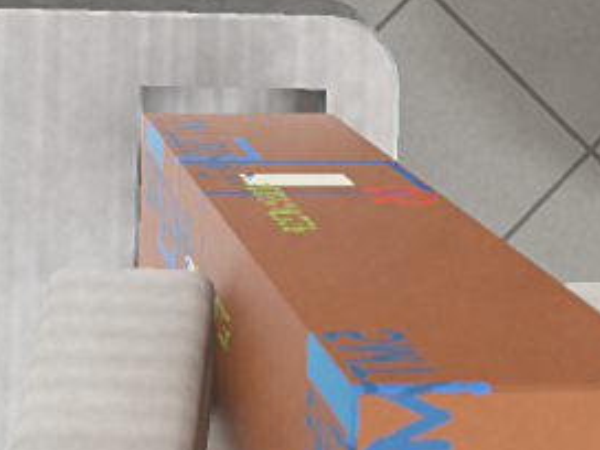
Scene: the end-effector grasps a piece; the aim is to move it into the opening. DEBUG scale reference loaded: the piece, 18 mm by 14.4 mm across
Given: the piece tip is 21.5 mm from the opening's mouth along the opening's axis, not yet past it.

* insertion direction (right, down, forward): [-0.07, 0.02, 1.00]
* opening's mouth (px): [229, 203]
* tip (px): [234, 233]
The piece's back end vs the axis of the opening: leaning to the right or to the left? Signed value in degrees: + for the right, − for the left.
7
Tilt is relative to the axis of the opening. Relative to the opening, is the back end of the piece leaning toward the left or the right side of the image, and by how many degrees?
Toward the right side, 7 degrees
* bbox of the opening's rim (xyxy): [131, 85, 326, 320]
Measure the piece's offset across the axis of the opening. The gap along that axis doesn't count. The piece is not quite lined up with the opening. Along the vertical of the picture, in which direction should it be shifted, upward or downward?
Downward
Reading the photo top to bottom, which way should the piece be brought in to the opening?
Toward the bottom
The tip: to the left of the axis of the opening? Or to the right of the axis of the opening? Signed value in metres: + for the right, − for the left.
0.0001
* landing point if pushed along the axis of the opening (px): [230, 186]
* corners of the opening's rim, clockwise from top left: [139, 85], [326, 89], [320, 320], [131, 317]
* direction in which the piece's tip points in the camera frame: [-0.19, 0.02, 0.98]
